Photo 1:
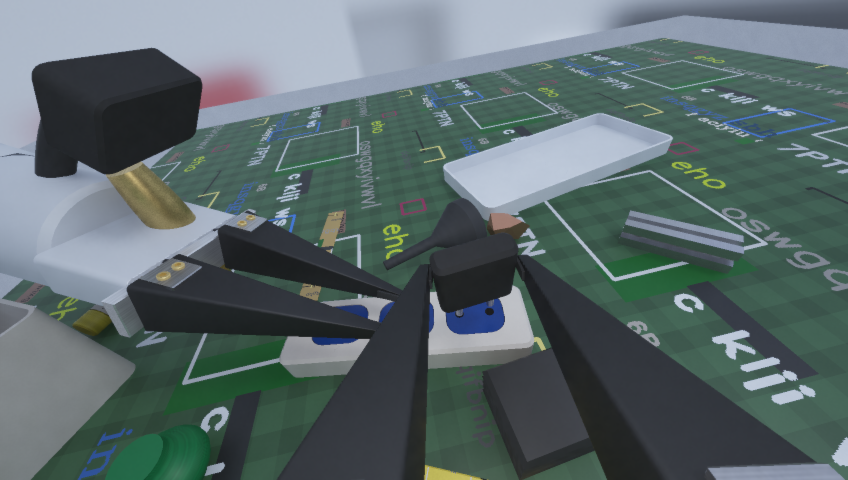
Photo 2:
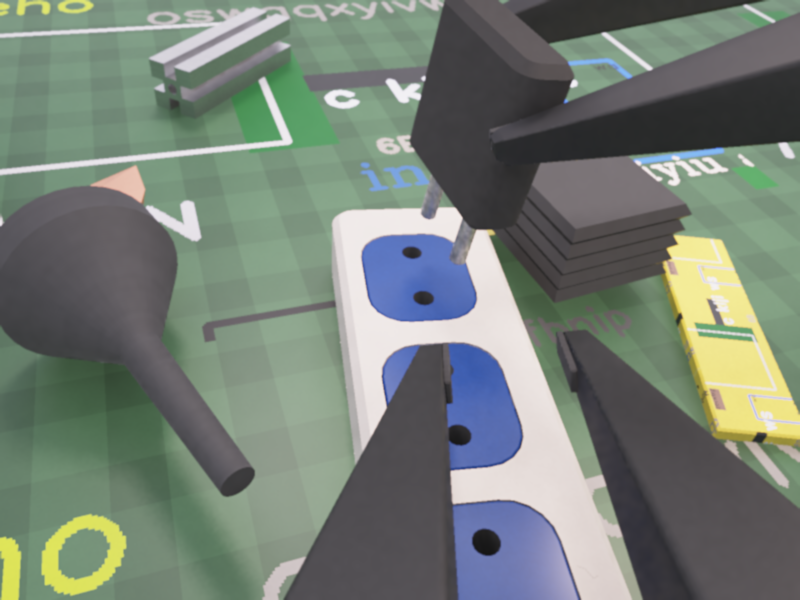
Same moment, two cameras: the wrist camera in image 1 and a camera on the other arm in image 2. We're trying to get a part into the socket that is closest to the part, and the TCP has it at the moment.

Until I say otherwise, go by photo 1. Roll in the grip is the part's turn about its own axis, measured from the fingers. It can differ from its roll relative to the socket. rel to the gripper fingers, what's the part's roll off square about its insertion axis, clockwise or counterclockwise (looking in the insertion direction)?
counterclockwise
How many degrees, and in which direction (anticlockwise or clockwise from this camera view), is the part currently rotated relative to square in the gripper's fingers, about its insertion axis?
13°, anticlockwise
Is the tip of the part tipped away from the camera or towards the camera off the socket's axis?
away
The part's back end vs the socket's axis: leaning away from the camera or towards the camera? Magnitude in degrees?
8 degrees towards
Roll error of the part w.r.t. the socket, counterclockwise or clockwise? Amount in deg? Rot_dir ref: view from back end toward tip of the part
13 degrees counterclockwise
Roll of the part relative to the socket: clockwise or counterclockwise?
counterclockwise
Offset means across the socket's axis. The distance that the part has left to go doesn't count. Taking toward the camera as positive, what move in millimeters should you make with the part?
-5 mm
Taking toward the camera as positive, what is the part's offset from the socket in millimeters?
5 mm
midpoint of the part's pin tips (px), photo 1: [474, 308]
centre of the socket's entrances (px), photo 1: [474, 312]
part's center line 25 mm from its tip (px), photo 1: [474, 286]
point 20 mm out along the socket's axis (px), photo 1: [473, 293]
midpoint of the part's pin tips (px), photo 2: [441, 237]
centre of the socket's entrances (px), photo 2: [417, 274]
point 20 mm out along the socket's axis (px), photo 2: [424, 214]
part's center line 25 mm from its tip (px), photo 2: [467, 154]
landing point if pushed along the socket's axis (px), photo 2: [436, 273]
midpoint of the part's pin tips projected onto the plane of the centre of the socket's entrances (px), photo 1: [475, 319]
